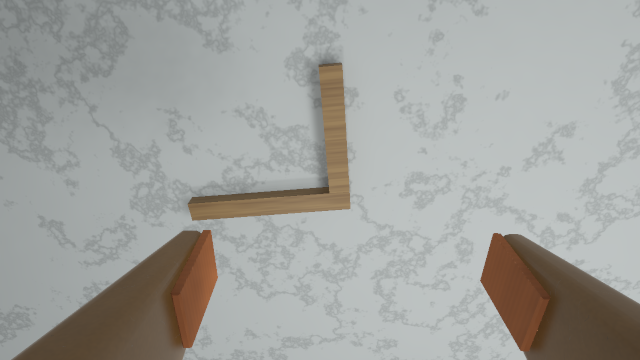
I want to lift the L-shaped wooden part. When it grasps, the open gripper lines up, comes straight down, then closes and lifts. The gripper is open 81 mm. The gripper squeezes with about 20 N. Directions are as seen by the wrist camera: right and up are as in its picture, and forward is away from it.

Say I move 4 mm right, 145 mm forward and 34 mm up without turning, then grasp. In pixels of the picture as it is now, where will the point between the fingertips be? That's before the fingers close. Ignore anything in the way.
[338, 164]

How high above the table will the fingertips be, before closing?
7 mm

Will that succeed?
Yes

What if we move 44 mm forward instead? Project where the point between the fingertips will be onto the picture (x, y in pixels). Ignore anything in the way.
[341, 233]

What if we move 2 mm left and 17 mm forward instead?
[339, 245]

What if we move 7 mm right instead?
[375, 255]

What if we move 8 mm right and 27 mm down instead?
[378, 344]
